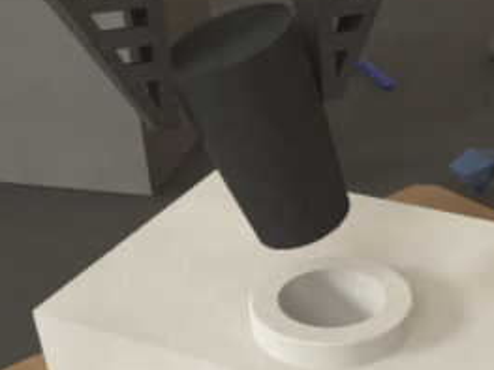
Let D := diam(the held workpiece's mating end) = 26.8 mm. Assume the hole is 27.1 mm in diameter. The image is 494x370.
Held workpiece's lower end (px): [303, 218]
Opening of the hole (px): [331, 296]
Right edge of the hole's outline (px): [385, 294]
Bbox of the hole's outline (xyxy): [277, 268, 385, 327]
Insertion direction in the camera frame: [0.02, 0.77, 0.63]
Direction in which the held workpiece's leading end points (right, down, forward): [0.32, 0.68, 0.67]
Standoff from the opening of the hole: 23 mm
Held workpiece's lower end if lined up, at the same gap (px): [328, 212]
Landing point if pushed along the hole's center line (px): [307, 303]

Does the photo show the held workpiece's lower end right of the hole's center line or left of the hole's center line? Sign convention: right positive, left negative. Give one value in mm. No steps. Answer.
-6

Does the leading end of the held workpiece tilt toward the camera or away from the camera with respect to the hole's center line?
Away

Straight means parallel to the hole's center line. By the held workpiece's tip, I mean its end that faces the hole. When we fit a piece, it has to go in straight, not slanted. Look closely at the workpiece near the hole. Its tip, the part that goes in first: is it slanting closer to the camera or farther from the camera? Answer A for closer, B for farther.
B

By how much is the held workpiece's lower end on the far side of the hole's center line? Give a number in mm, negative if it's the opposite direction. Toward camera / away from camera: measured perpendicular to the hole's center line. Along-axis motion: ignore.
-2

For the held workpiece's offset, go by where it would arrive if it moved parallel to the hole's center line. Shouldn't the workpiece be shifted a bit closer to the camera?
No

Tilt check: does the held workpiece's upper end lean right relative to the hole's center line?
No
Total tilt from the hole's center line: 18°
